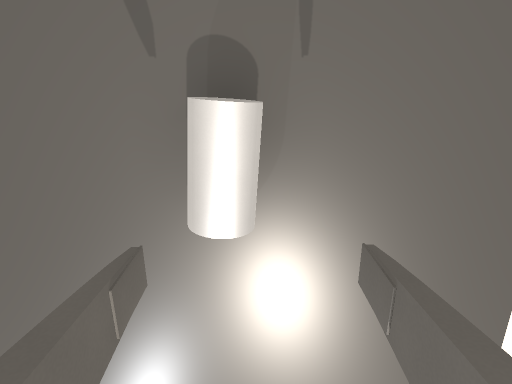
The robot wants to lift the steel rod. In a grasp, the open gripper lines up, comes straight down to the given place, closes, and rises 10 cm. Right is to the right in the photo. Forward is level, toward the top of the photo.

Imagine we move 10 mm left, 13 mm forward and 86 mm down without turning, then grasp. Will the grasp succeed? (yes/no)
yes
